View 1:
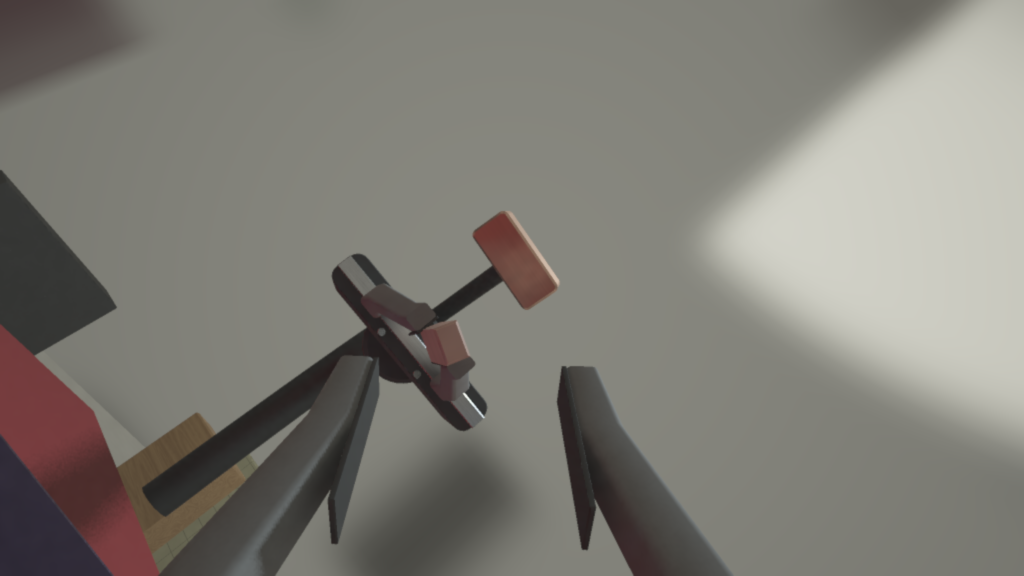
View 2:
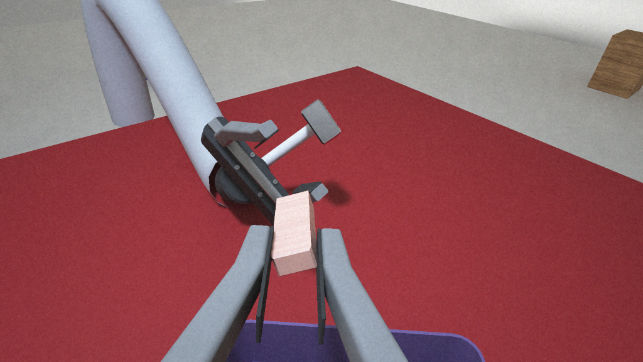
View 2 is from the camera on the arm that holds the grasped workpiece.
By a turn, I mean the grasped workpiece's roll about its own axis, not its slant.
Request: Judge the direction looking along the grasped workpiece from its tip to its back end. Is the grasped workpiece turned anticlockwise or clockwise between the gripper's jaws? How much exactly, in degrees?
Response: 19° clockwise
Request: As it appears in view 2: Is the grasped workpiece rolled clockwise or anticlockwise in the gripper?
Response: anticlockwise
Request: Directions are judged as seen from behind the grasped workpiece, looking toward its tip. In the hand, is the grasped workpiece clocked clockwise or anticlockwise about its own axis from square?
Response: anticlockwise
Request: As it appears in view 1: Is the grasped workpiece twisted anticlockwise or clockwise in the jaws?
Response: clockwise
